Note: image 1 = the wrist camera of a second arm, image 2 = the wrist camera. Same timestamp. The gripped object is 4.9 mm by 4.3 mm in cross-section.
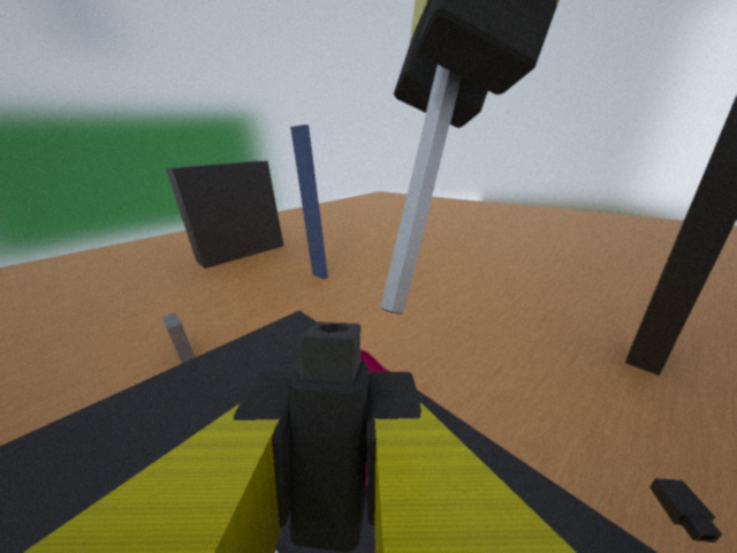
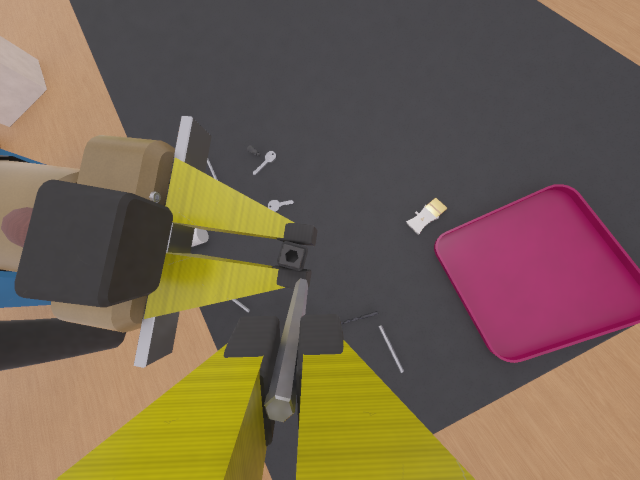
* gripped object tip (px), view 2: [302, 283]

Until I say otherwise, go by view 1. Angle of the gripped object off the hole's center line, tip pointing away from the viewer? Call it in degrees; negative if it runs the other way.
1

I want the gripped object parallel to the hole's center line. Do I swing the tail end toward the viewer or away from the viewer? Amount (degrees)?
away, 1°
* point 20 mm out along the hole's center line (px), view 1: [334, 203]
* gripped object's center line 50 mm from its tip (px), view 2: [286, 370]
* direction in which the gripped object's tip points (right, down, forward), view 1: [-0.22, 0.97, 0.08]
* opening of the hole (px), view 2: [291, 256]
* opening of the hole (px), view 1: [333, 328]
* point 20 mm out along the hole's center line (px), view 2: [288, 257]

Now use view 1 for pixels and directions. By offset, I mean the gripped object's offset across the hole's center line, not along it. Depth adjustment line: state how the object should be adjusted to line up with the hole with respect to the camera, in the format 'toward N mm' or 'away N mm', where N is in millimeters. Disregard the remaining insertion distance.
toward 5.8 mm

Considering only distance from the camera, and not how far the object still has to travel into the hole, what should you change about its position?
Move it closer to the camera
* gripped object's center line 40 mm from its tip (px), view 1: [445, 85]

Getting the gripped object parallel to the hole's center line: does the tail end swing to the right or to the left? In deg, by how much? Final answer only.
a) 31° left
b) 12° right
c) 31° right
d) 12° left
d

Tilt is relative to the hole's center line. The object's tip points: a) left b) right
a
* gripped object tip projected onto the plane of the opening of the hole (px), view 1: [391, 321]
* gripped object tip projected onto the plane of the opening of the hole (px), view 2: [302, 283]

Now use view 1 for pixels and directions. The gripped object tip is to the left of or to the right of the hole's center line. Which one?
right

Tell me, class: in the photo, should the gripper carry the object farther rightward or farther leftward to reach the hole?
It should carry it farther leftward.
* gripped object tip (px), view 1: [391, 310]
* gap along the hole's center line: 1.9 mm

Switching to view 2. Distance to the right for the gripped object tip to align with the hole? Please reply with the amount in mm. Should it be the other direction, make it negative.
-4.2

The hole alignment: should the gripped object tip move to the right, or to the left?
left
